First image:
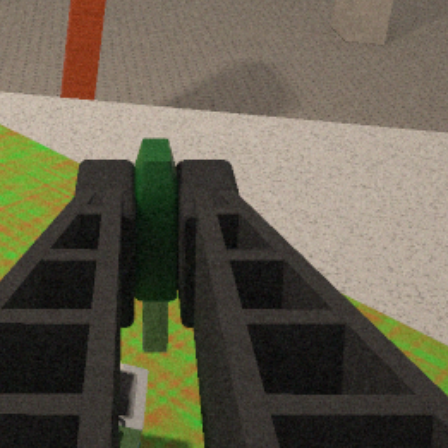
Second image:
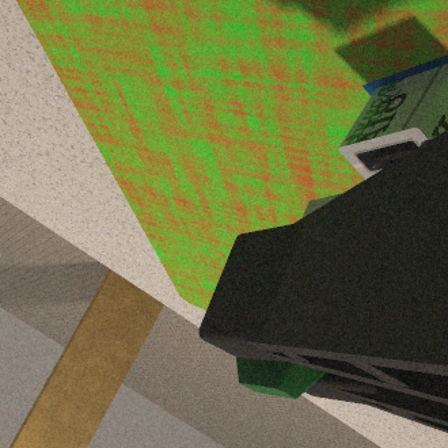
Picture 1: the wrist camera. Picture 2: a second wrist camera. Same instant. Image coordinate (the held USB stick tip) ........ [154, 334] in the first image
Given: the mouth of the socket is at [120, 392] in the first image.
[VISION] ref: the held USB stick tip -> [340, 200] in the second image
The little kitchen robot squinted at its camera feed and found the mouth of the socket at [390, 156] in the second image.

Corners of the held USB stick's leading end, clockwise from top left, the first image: [142, 316], [165, 316], [167, 353], [142, 353]
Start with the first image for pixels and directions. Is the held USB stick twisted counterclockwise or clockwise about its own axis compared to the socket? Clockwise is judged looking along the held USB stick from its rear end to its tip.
Counterclockwise
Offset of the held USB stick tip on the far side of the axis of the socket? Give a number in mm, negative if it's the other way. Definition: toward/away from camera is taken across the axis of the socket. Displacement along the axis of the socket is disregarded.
1
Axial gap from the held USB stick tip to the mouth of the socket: 14 mm
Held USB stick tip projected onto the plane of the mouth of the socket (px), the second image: [375, 143]
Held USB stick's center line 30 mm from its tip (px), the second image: [281, 352]
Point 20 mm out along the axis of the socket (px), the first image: [142, 303]
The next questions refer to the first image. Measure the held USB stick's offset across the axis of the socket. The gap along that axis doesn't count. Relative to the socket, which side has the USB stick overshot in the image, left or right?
Right
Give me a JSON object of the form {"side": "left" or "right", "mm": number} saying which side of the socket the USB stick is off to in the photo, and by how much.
{"side": "right", "mm": 4}
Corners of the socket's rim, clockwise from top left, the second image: [355, 154], [412, 140], [428, 158], [370, 171]
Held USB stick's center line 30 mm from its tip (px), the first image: [155, 186]
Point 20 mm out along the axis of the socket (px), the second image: [339, 240]
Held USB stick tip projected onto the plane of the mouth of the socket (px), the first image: [139, 394]
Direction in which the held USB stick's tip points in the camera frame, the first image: [0.00, 0.97, 0.24]
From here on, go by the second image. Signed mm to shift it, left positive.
-3 mm
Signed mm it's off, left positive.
3 mm
